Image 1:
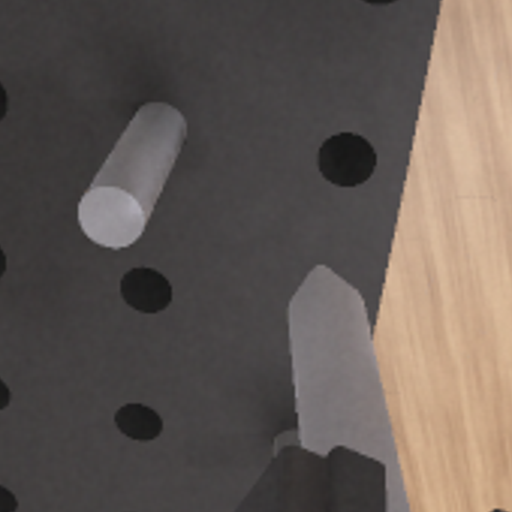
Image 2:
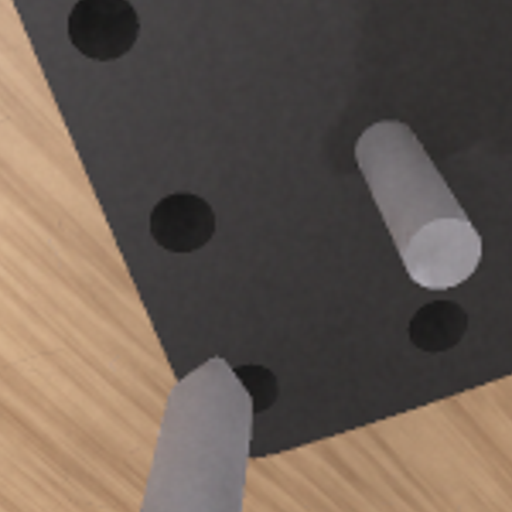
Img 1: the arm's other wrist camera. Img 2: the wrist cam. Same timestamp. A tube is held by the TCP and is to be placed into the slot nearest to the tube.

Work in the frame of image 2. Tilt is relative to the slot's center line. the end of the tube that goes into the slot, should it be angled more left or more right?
left
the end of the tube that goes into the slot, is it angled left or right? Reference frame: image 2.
right
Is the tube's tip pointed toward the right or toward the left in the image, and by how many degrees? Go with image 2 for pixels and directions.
Toward the right, 8°
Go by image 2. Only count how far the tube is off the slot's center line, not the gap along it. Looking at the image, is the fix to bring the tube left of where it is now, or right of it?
The fix is to bring it left.
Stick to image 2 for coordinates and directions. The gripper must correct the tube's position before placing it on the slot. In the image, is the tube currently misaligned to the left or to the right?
To the right
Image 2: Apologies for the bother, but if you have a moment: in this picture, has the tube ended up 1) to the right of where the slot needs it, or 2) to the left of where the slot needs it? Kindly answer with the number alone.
1
